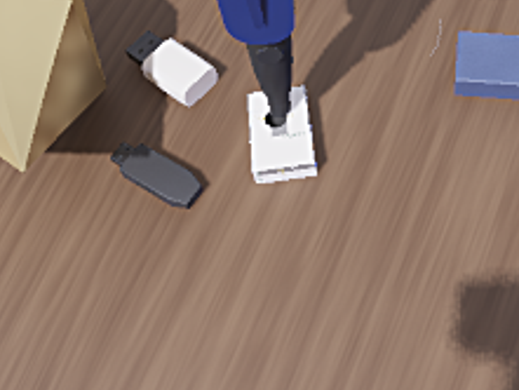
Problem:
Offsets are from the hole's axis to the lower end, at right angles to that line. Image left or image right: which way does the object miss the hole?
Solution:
Image right
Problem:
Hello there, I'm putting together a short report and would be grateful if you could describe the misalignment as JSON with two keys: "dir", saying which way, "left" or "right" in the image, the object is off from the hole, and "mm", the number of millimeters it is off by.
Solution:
{"dir": "right", "mm": 2.1}
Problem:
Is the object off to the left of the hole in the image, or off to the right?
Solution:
It's off to the right.
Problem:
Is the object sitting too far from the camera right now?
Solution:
Yes
